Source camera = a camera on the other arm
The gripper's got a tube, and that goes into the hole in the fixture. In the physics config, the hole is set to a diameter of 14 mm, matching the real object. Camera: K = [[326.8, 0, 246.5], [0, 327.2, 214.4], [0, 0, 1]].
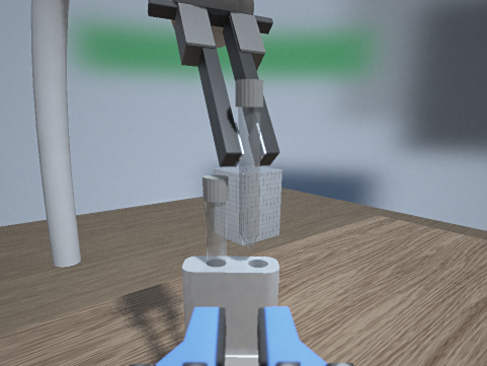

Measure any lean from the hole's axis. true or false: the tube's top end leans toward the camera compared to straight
true

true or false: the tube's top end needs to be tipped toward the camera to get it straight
false

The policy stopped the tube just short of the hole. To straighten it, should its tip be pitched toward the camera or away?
Its tip should be pitched toward the camera.

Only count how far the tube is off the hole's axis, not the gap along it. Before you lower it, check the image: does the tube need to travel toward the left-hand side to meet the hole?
No

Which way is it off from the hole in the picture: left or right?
Left

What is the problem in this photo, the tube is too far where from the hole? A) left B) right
A

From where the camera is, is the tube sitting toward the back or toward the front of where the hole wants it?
back

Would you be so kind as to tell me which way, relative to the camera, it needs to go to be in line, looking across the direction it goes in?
Toward the camera

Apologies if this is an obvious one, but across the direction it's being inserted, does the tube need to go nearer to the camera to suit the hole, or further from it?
nearer
